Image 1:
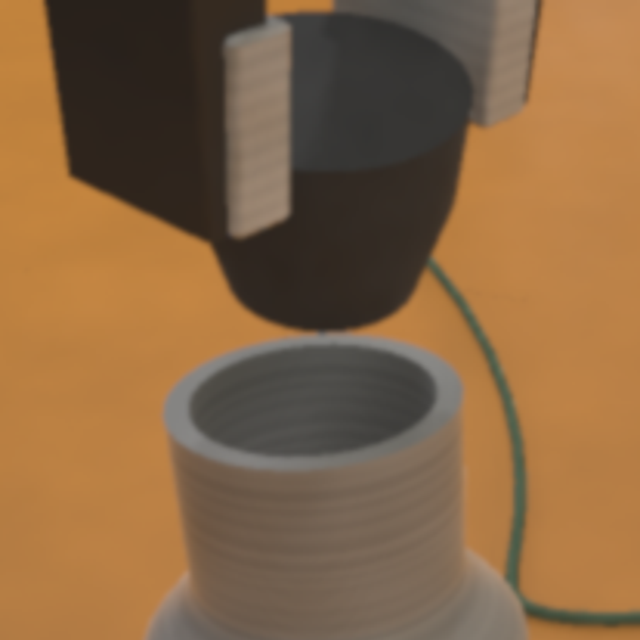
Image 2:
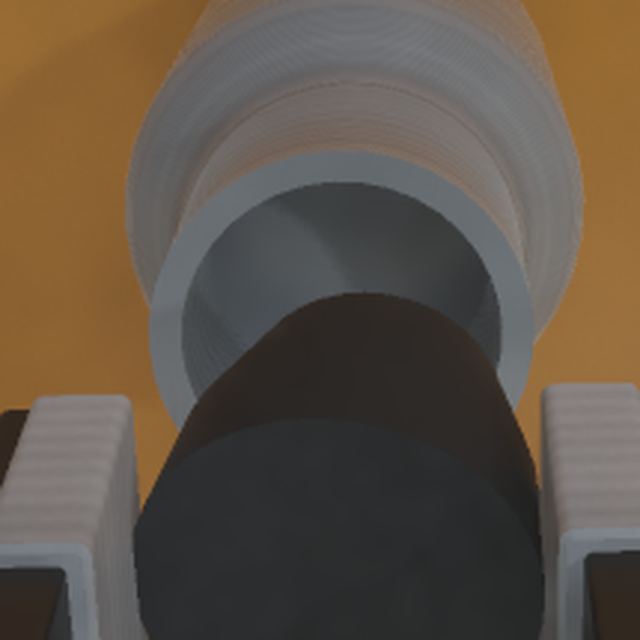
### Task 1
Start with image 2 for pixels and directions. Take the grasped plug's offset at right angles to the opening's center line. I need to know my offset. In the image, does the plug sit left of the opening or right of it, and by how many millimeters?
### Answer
Right of it, 3 mm
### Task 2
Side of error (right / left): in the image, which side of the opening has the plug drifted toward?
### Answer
Right
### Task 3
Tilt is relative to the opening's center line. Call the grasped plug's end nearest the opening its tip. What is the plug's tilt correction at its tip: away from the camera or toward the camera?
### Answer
The tip needs 13° away from the camera.
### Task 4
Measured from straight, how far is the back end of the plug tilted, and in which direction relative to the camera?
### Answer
13°, away from the camera
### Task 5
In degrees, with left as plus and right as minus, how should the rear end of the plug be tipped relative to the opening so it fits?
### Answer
-5°
